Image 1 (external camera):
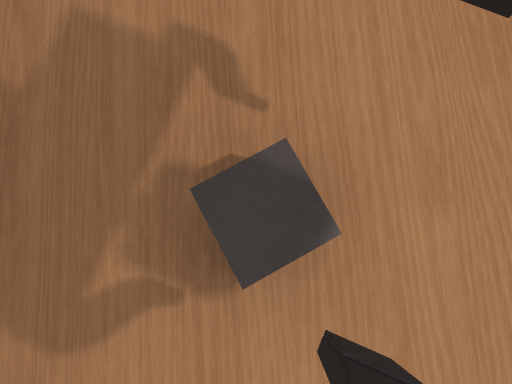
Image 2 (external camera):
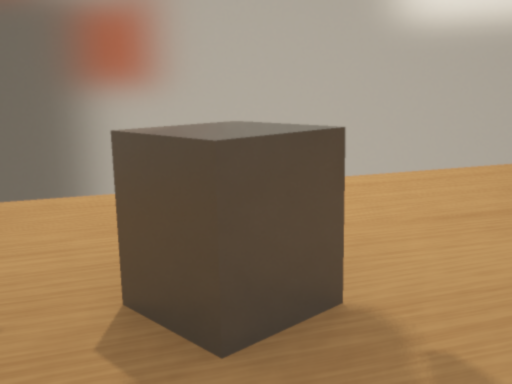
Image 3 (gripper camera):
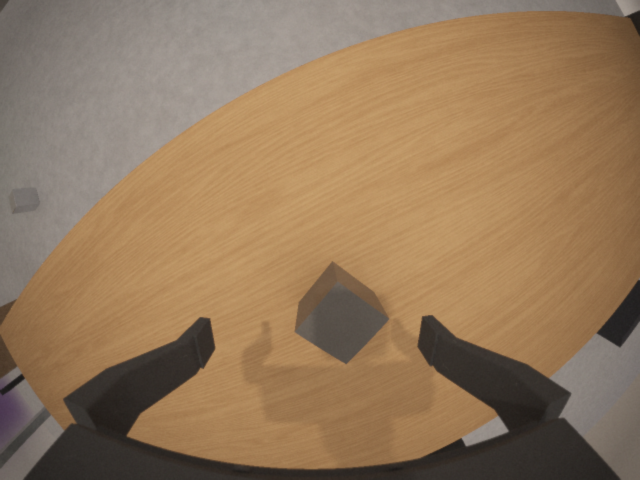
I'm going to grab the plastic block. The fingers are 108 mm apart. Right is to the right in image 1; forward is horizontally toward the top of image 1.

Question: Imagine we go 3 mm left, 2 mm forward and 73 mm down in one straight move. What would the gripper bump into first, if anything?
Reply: Nothing
